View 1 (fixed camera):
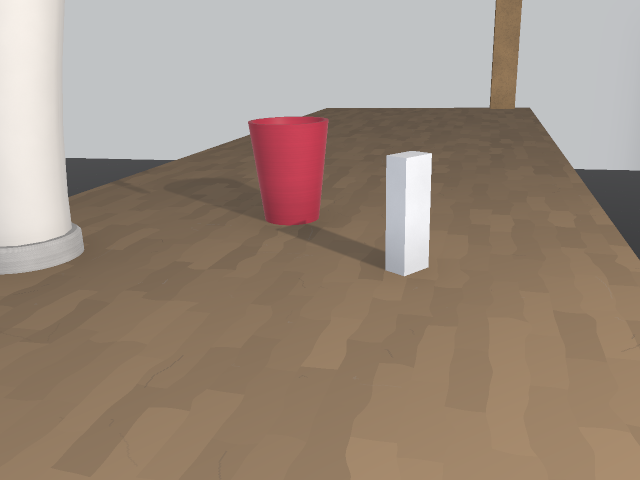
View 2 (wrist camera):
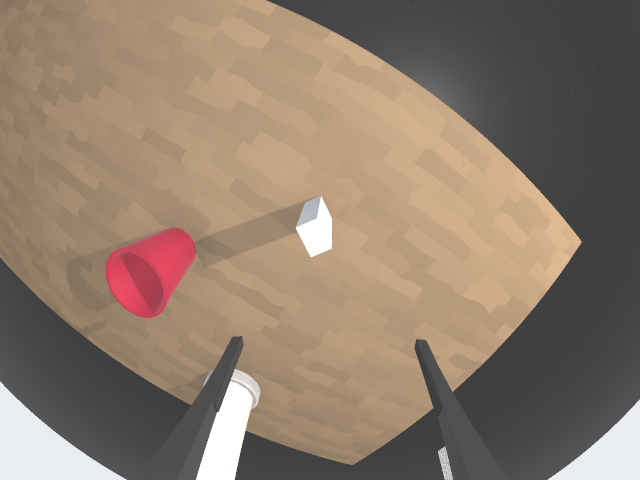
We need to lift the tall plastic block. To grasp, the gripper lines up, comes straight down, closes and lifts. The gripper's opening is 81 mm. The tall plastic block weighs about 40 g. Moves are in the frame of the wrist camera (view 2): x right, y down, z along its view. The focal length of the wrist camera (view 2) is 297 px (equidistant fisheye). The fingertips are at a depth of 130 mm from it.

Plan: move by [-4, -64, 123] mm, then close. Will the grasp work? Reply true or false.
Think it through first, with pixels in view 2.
Open fingertips: [273, 221] and [366, 222]
Their height above the table: 65 mm
Way in: clear.
The fingers overlap it by 22 mm from their tips.
Width at the pads: 22 mm
Once gripped, the pads press on it about 5° from head-on.
Weight: about 40 g
Center of mass: [316, 222], 8 mm horizontally from the middle of where it's gripped
The pads can hold that.
Answer: true

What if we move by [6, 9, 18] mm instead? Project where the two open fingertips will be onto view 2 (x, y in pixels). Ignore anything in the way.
[263, 346] and [414, 347]

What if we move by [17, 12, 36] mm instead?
[286, 340] and [421, 340]
